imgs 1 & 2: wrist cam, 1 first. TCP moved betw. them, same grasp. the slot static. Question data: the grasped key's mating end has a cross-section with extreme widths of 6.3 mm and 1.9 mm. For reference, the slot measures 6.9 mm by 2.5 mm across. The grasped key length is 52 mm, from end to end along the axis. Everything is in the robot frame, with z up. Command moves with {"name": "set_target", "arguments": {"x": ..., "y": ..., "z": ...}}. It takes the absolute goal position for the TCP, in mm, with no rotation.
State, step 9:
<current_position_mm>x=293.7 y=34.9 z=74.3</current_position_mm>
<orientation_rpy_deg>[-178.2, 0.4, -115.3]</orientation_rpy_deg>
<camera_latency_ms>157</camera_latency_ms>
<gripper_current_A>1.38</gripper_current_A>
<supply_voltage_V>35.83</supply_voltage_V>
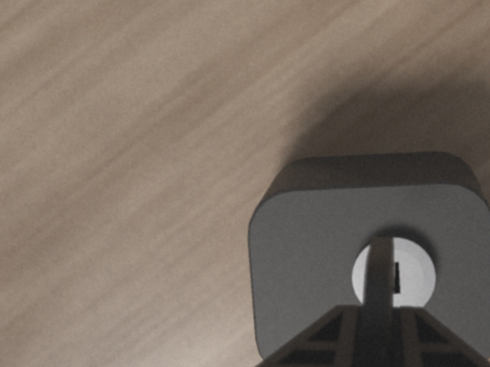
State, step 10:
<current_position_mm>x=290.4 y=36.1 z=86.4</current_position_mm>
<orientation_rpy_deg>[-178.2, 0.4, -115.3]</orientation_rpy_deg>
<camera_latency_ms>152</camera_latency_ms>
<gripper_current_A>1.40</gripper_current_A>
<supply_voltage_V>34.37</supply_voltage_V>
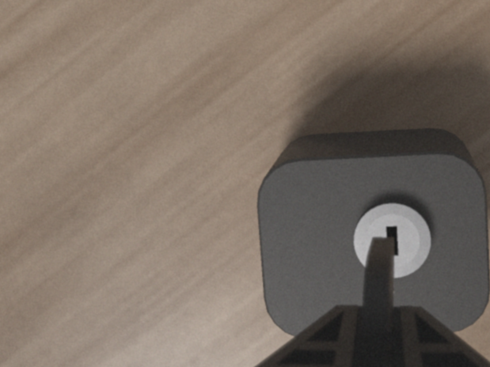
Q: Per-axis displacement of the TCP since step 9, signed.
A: x=-3.3 y=1.2 z=12.1
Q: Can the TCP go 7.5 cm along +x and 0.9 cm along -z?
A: {"name": "set_target", "arguments": {"x": 365.4, "y": 36.1, "z": 77.4}}
